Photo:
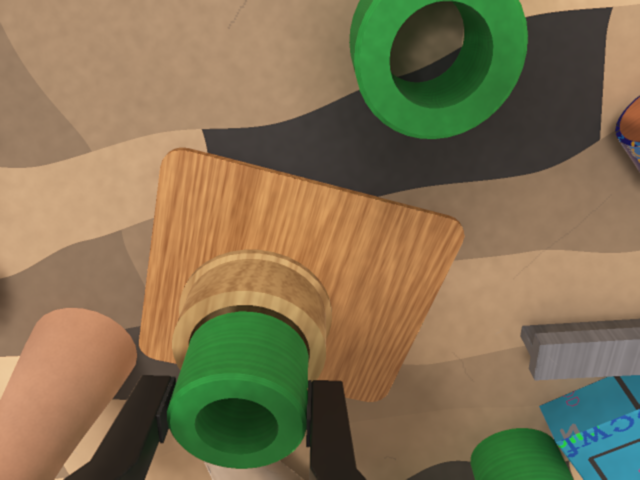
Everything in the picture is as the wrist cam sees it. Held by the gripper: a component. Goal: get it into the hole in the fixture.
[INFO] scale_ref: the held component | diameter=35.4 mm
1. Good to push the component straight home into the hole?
Yes. It's lined up and straight, so slide it straight in.
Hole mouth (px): (249, 353)
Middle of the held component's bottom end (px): (248, 359)
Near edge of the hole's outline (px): (257, 305)
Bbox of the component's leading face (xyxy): [187, 312, 307, 400]
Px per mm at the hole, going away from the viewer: 2.5
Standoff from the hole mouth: 2 mm
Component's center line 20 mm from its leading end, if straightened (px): (238, 414)
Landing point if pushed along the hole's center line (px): (249, 353)
